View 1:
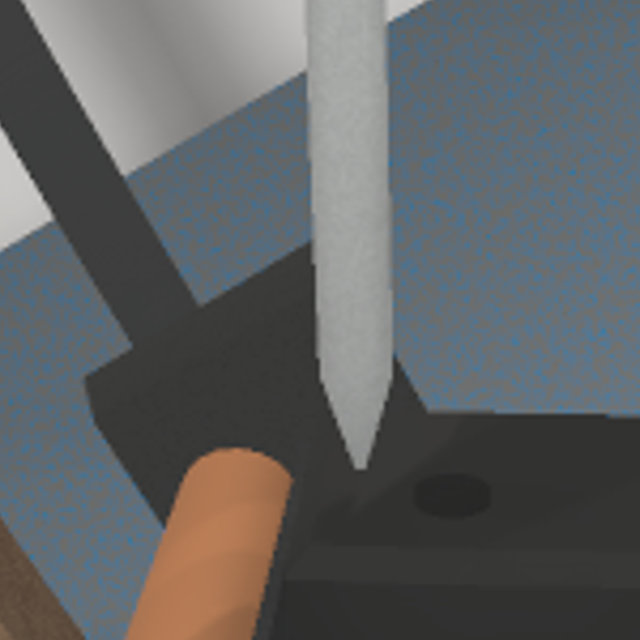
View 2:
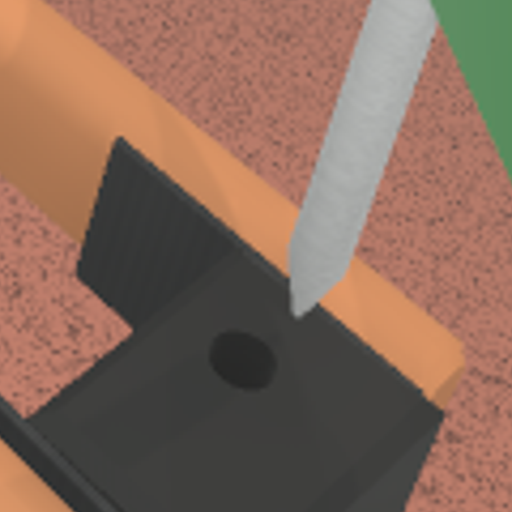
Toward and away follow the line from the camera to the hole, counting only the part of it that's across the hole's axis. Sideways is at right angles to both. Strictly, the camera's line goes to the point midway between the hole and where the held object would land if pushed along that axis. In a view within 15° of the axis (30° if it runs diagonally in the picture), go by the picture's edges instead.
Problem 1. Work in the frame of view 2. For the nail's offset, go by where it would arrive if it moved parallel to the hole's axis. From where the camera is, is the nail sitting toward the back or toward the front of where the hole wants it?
back
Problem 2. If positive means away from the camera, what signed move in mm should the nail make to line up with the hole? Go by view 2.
-5 mm
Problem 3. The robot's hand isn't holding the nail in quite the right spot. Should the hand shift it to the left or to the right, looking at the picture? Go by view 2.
It should shift it to the left.
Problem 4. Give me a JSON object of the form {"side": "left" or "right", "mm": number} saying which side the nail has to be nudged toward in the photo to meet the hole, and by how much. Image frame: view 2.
{"side": "left", "mm": 3}
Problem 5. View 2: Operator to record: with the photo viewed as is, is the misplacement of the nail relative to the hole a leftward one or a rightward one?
Rightward
